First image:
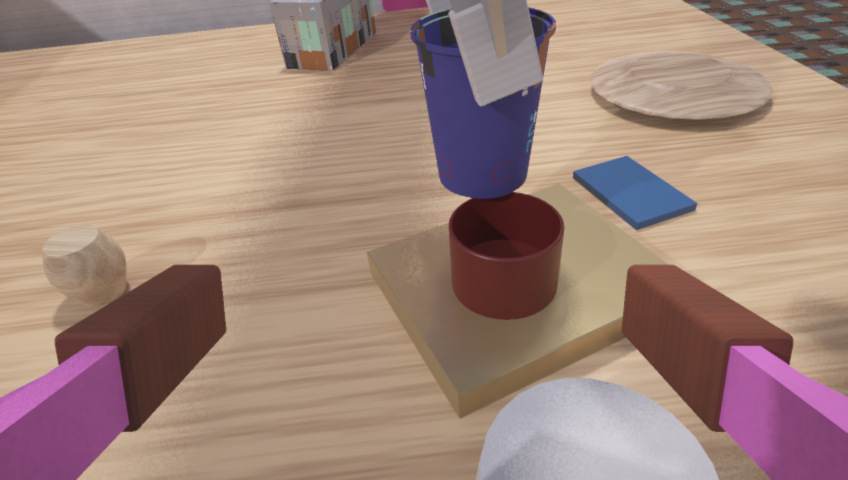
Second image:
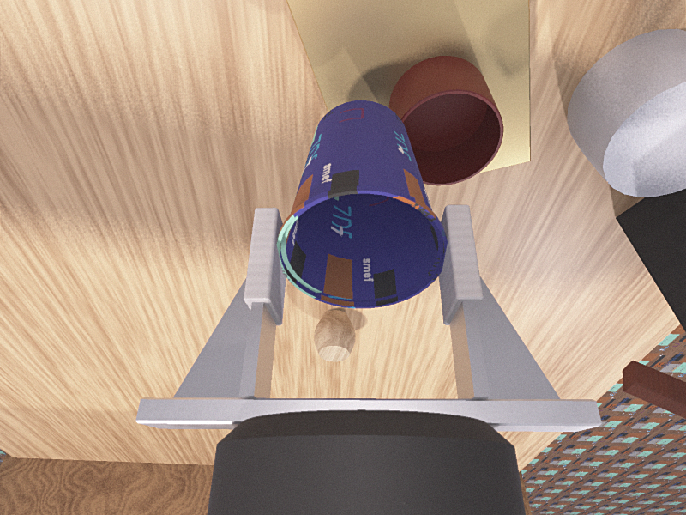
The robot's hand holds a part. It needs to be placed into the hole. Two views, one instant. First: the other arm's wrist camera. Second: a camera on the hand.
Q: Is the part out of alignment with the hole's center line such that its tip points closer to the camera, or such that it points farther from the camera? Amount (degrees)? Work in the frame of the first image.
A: 0°
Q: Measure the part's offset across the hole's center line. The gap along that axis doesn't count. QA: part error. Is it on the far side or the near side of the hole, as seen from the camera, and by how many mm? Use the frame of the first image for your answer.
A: Far side, 32.8 mm
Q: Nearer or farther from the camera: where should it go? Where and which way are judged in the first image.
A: nearer
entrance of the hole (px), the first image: [505, 222]
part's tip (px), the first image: [482, 173]
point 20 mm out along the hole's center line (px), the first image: [506, 177]
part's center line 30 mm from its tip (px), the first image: [482, 107]
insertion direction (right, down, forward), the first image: [0.08, 0.78, 0.63]
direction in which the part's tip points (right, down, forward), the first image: [0.08, 0.78, 0.63]
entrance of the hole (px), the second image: [447, 142]
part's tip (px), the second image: [360, 144]
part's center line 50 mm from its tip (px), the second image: [361, 232]
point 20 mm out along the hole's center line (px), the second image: [455, 173]
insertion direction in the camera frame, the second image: [0.02, -0.73, 0.68]
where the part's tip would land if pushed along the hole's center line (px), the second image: [360, 143]
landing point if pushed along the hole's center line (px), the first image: [482, 175]
